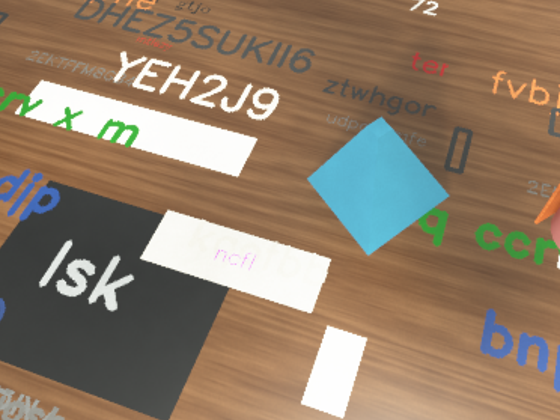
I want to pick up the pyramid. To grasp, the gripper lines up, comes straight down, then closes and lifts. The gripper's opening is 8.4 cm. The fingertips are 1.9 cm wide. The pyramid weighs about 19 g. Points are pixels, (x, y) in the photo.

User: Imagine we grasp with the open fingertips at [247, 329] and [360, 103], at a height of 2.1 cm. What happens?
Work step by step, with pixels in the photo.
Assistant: Way in: clear.
The fingers overlap it by 1.6 cm from their tips.
They only catch its edge, so the first finger pushes it aside.
Answer: A finger catches its edge, and pushes it aside.
